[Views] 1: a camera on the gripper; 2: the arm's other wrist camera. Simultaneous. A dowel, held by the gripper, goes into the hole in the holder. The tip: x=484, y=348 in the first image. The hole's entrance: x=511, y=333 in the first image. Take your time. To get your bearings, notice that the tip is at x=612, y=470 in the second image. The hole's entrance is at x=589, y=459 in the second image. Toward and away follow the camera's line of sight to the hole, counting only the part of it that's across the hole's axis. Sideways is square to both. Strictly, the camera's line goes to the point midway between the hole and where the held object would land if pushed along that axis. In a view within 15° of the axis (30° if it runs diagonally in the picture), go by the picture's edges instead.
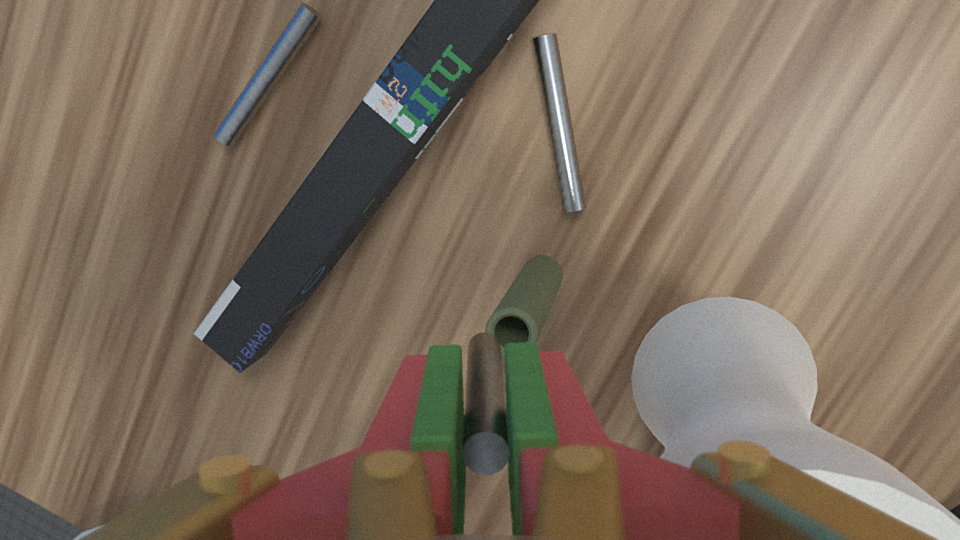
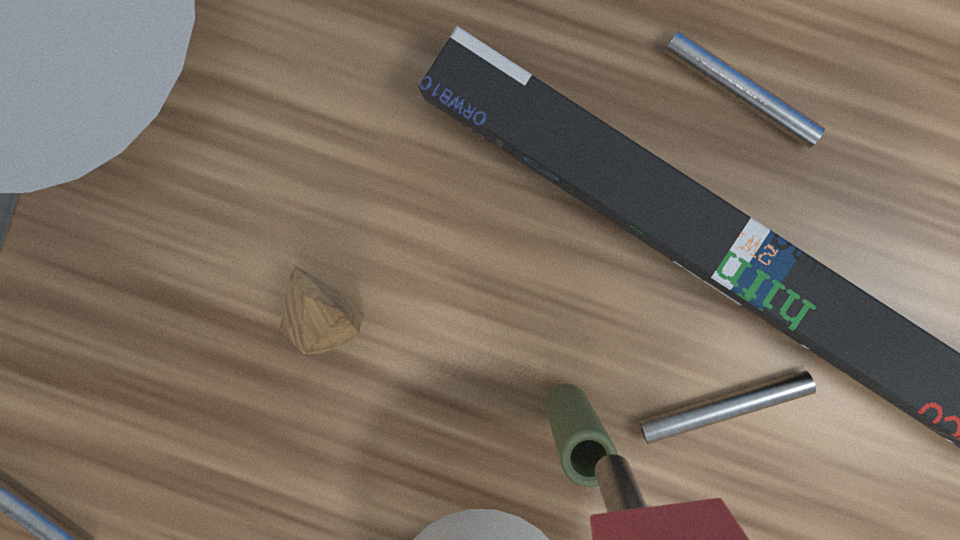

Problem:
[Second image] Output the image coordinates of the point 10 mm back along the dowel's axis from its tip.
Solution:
x=623, y=500
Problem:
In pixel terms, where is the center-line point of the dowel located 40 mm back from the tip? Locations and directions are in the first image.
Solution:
x=485, y=441
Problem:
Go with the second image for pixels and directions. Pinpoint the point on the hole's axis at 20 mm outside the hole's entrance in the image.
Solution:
x=603, y=492
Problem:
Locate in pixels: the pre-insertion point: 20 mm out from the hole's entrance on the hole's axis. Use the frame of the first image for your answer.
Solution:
x=492, y=367
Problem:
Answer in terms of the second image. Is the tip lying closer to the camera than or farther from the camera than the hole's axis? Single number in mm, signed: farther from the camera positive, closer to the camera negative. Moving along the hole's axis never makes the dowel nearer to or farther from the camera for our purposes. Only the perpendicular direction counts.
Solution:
-1.5
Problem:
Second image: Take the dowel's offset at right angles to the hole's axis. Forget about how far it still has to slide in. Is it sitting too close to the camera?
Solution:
Yes
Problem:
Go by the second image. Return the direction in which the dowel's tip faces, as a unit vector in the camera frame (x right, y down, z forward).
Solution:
[-0.01, -0.23, 0.97]
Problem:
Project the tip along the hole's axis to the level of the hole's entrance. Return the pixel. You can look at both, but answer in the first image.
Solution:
x=499, y=322
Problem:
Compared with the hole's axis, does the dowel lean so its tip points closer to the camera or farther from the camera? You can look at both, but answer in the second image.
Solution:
Closer
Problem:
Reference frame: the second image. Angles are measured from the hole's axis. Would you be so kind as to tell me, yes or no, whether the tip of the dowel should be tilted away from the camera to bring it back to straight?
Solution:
Yes
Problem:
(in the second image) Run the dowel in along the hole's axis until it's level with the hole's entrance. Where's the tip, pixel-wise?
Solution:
x=600, y=446
